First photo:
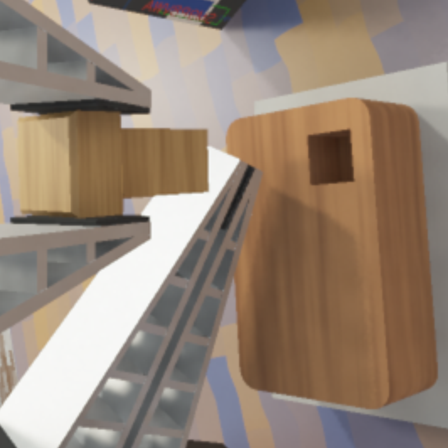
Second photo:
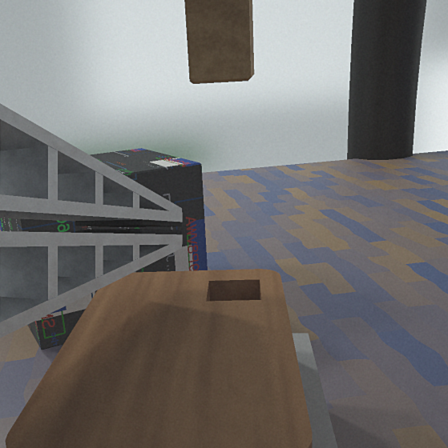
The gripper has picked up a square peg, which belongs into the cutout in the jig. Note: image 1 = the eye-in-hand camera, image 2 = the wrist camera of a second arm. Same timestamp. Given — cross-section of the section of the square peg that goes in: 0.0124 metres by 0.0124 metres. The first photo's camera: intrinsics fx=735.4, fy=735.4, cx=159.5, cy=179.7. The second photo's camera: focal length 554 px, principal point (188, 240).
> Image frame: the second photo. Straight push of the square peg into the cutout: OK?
Not yet. Tilt the square peg's rear end 2° to the far side, pivoting on its tip. Turn it 5° counterclockwise, as seen from its rear end. Move the square peg 1.6 mm to the far side. Then guide it straight in.
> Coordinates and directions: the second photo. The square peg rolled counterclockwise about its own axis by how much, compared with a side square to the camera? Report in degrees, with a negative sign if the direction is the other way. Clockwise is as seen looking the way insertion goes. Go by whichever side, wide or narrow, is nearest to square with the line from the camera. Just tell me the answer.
-6
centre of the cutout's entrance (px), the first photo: (330, 157)
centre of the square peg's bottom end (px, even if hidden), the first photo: (188, 161)
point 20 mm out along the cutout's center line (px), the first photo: (278, 156)
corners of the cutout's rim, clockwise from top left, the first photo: (307, 135), (350, 128), (354, 181), (310, 185)
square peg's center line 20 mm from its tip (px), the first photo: (110, 163)
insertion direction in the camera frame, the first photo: [0.74, 0.00, 0.67]
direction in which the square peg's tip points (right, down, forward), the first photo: [0.74, -0.04, 0.68]
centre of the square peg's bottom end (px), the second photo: (223, 80)
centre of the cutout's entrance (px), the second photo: (234, 289)
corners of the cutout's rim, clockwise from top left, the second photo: (208, 280), (259, 279), (261, 299), (206, 301)
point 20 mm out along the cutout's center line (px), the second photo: (230, 208)
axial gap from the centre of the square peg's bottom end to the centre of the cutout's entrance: 48.2 mm
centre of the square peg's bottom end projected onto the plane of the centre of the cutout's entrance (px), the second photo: (232, 292)
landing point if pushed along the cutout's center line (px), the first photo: (329, 164)
